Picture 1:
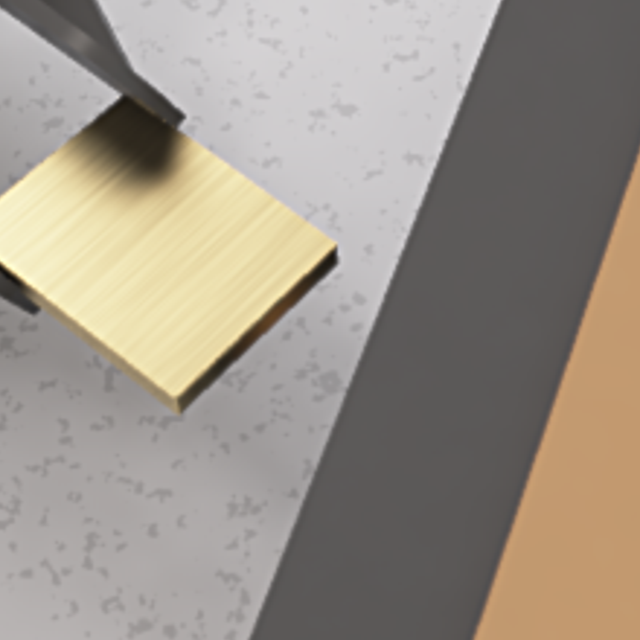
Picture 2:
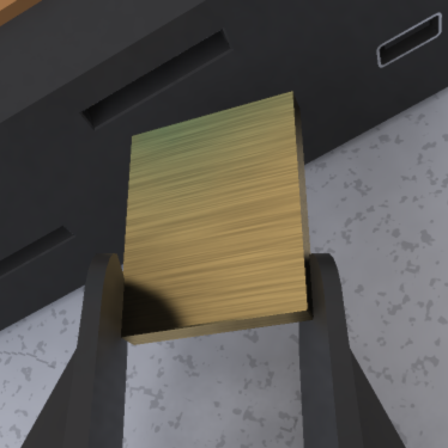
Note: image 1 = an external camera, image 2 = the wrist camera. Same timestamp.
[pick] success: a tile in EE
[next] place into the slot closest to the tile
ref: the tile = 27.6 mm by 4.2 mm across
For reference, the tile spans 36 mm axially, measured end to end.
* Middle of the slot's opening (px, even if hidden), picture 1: (395, 323)
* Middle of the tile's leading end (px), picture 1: (260, 329)
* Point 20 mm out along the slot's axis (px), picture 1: (235, 281)
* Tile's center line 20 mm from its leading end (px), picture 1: (137, 237)
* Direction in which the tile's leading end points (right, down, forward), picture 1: [0.76, 0.55, -0.35]
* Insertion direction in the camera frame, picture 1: [0.94, 0.25, -0.21]
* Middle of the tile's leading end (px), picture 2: (213, 121)
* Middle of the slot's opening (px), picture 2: (156, 81)
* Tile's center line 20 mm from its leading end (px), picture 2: (213, 230)
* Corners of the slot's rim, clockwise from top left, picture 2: (81, 113), (223, 30), (231, 49), (95, 129)
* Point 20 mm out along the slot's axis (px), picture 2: (196, 162)
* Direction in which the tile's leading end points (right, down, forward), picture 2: [0.00, -0.91, 0.41]
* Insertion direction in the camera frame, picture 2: [-0.36, -0.80, 0.47]
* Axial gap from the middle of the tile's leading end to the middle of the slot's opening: 14.8 mm
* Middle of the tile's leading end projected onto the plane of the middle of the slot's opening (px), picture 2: (182, 64)
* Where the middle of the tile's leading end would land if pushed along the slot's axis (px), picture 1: (379, 361)
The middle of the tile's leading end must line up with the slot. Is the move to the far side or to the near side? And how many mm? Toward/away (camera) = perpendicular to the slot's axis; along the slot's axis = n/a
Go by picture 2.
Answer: Far side, 0.6 mm
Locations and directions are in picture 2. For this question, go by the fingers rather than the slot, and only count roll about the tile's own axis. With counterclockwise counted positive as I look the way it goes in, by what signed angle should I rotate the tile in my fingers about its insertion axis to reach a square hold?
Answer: -23°
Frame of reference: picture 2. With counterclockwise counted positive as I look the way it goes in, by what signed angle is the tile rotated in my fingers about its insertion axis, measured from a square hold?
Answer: 23°
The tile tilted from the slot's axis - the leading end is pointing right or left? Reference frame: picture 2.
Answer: Right
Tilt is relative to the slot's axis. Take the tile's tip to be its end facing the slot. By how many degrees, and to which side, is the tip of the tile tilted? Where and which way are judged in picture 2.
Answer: 22° to the right
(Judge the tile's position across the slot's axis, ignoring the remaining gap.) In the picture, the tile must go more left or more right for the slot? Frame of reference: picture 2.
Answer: More left
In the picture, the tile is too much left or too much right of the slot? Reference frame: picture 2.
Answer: Too much right
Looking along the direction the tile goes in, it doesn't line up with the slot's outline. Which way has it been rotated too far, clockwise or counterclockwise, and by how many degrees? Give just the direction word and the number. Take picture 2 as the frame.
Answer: counterclockwise 4
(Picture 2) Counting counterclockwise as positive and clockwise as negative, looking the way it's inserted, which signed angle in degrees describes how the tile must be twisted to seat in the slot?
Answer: -4°
